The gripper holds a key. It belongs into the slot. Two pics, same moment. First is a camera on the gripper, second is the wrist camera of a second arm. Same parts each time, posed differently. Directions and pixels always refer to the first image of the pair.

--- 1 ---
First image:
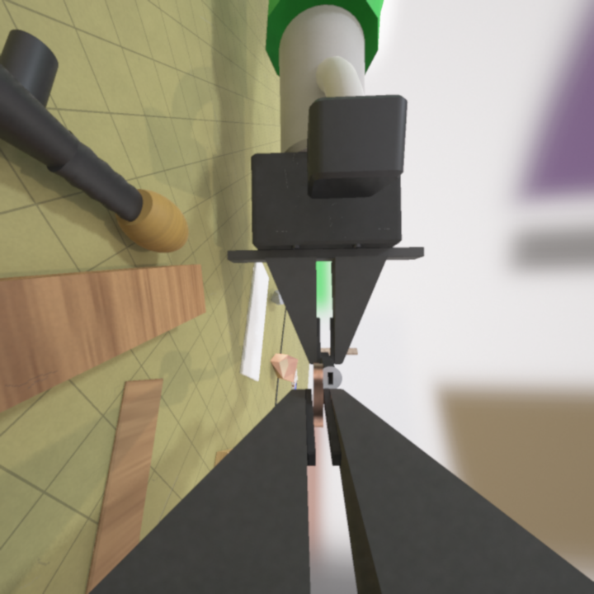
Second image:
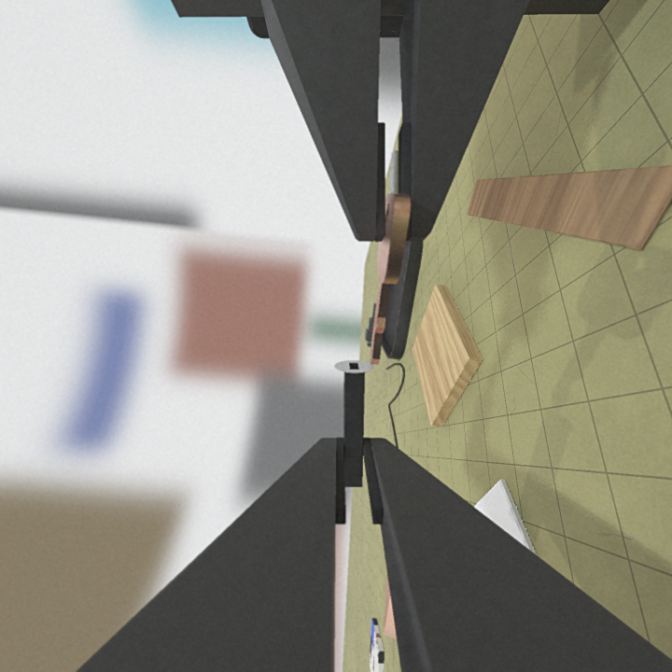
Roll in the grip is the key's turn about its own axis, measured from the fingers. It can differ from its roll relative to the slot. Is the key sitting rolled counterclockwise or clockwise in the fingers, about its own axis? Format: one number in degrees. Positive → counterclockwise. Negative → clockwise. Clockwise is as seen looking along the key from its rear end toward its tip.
-1
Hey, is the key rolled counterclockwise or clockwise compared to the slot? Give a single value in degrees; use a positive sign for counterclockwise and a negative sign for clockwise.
-1
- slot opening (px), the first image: (330, 378)
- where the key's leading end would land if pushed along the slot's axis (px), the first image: (318, 382)
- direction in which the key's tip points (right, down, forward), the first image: [0.08, 0.24, 0.97]

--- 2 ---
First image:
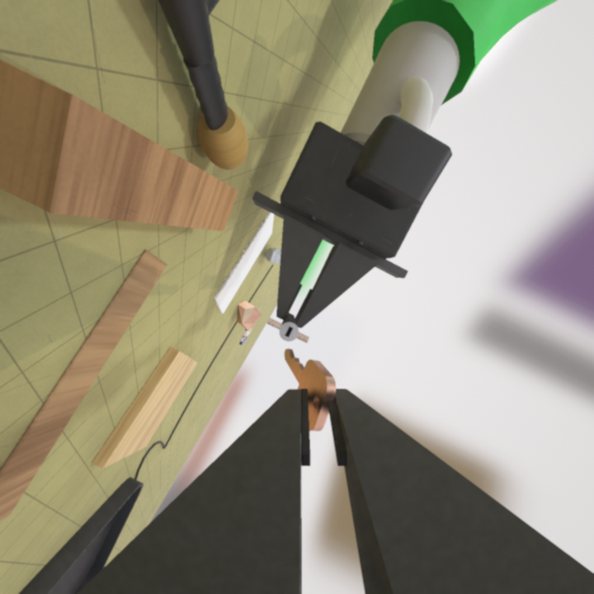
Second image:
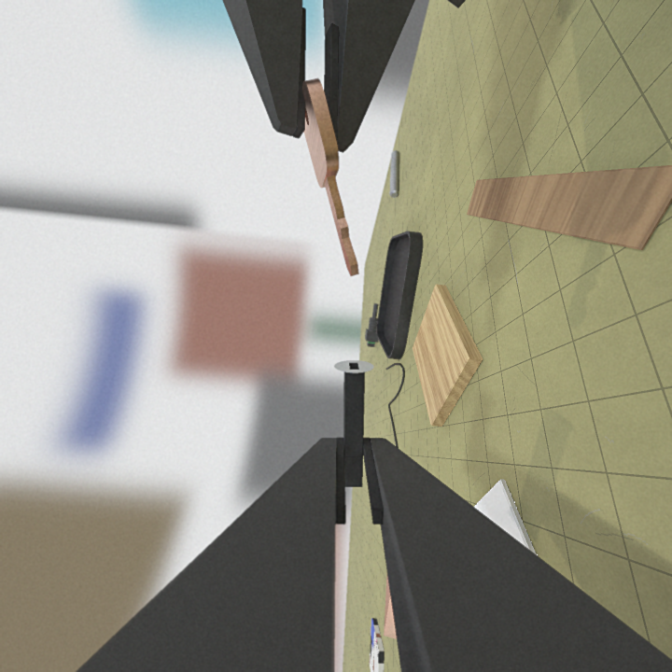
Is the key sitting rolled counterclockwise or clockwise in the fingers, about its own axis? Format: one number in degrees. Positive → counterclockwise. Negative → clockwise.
-19
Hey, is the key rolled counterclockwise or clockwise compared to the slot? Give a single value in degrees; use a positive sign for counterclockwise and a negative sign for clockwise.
10
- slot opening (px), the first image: (289, 331)
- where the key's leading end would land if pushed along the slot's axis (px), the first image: (286, 336)
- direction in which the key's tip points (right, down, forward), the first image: [-0.30, -0.21, 0.93]

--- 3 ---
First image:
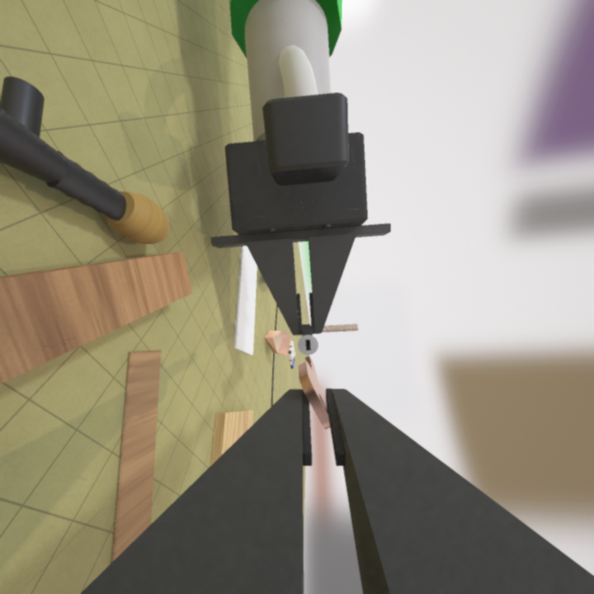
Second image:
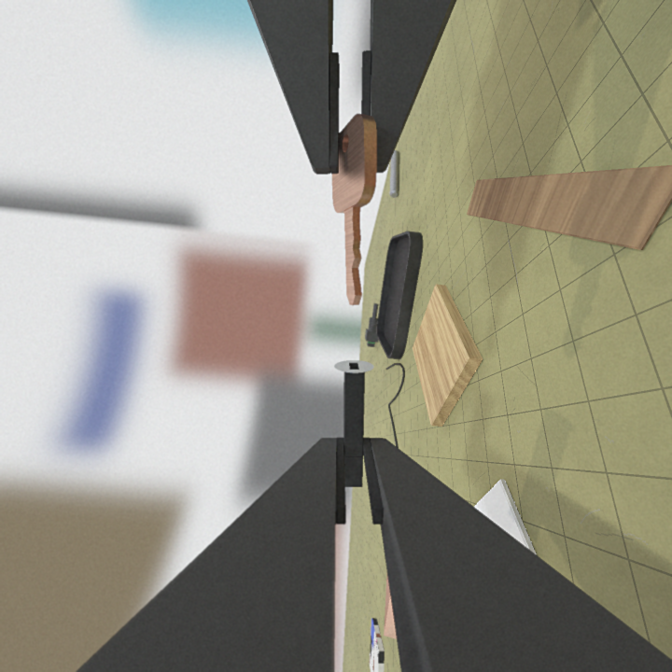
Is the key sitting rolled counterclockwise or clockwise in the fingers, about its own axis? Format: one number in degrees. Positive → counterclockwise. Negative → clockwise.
27
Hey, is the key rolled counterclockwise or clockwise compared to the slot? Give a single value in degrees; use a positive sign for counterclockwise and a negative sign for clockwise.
24
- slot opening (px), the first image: (308, 345)
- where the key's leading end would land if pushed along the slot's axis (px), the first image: (308, 348)
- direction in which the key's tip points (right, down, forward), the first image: [-0.01, -0.08, 1.00]

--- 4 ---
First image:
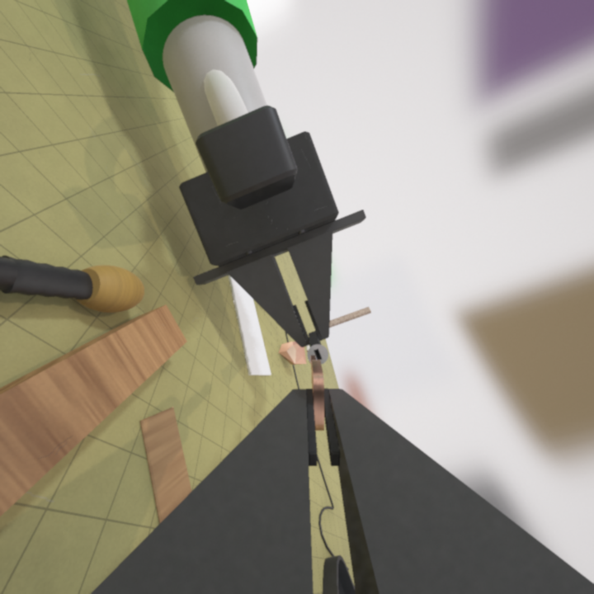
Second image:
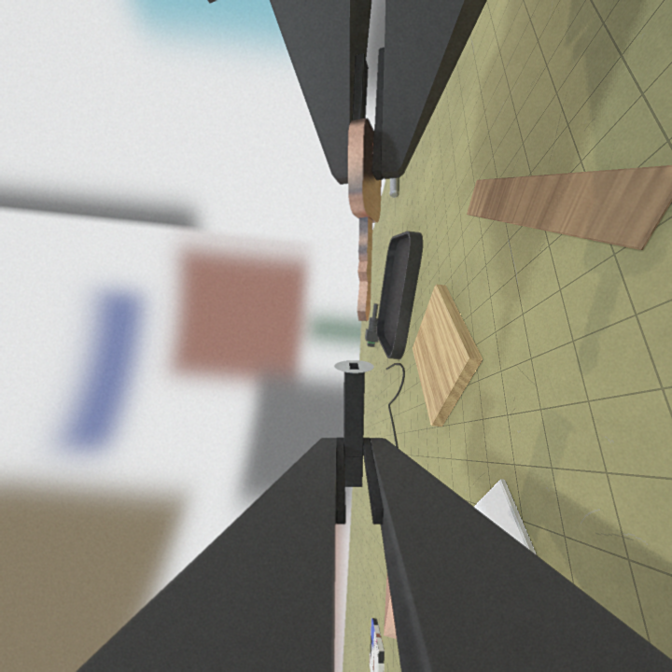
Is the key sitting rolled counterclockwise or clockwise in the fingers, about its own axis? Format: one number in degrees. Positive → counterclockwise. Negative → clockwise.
0
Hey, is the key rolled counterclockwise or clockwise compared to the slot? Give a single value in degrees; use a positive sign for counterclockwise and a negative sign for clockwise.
-20
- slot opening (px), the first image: (317, 354)
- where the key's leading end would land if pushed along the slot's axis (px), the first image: (311, 350)
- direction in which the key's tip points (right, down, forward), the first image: [0.02, -0.09, 1.00]

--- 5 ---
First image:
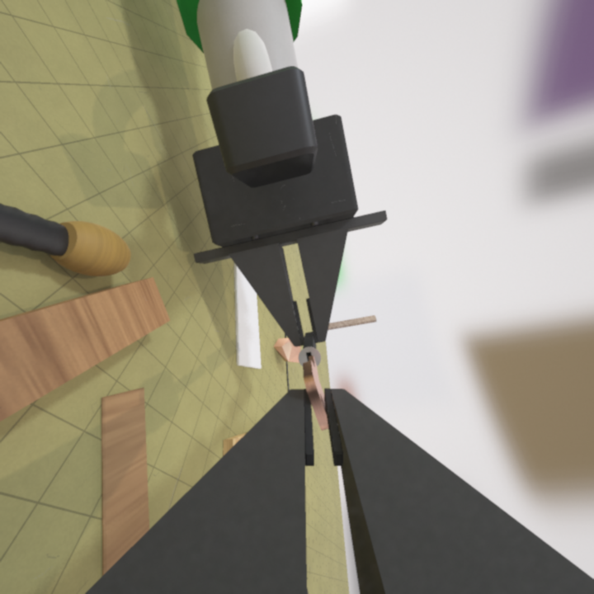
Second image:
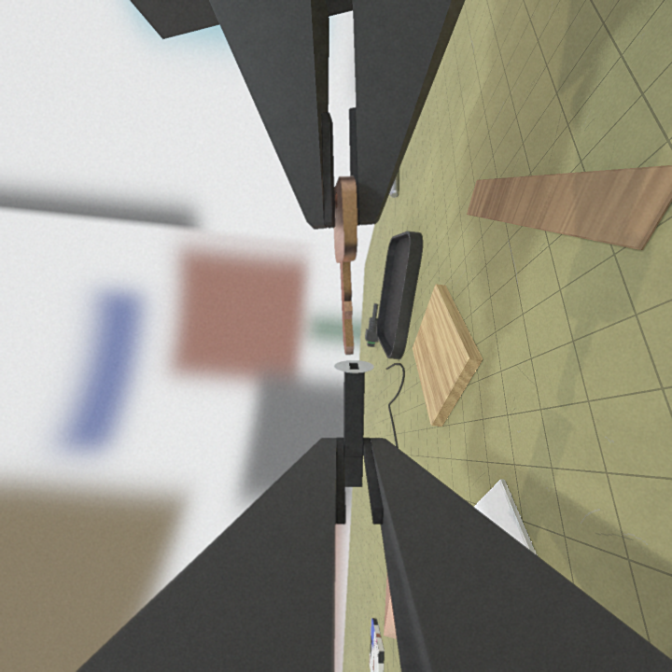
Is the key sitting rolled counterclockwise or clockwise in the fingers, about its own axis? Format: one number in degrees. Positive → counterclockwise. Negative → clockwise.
18
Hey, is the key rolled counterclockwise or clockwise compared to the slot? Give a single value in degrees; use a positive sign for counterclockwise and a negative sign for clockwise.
7
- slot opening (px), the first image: (309, 358)
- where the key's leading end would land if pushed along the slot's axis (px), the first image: (312, 356)
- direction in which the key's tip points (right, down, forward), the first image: [0.02, -0.08, 1.00]
